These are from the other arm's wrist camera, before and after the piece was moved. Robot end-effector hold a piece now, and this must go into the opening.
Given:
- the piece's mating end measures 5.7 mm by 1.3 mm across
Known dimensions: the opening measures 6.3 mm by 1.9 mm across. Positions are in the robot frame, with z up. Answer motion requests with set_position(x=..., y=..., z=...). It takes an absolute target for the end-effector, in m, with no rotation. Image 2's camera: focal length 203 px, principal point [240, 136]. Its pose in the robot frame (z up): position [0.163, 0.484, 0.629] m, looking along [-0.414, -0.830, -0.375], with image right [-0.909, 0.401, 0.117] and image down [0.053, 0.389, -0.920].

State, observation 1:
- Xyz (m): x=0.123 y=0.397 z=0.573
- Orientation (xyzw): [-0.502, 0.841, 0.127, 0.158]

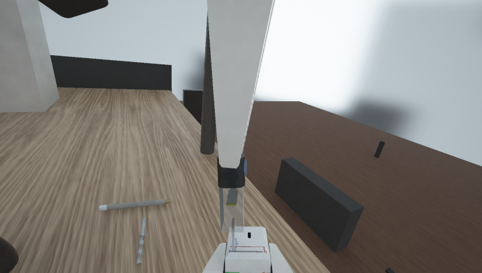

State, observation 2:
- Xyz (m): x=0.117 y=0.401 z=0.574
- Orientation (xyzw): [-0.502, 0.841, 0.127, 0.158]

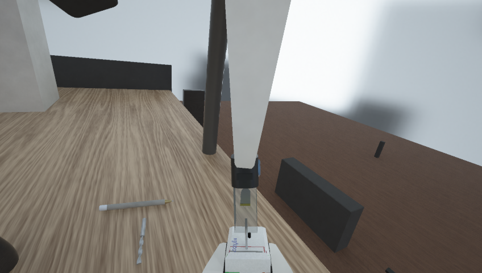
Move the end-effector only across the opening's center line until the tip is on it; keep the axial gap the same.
set_position(x=0.111, y=0.392, z=0.571)
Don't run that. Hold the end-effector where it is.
set_position(x=0.117, y=0.401, z=0.574)
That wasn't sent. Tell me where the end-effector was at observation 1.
x=0.123 y=0.397 z=0.573
